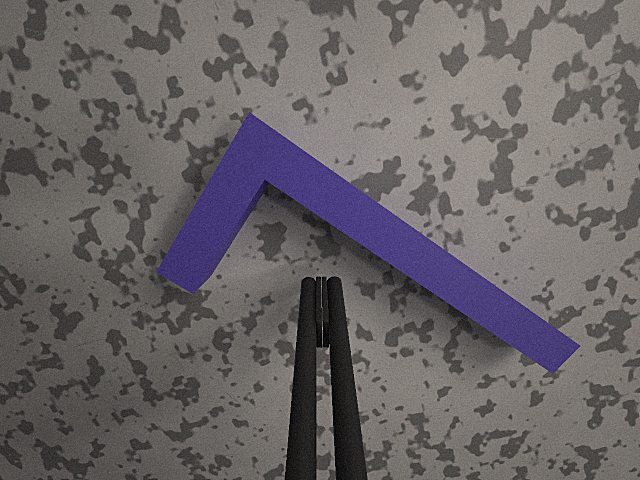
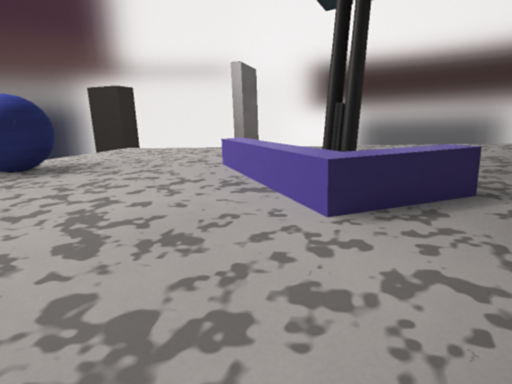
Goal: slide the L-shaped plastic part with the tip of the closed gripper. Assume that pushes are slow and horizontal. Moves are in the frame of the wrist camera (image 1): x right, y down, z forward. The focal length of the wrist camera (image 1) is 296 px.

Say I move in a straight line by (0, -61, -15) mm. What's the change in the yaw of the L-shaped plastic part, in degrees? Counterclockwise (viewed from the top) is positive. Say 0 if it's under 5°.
-19
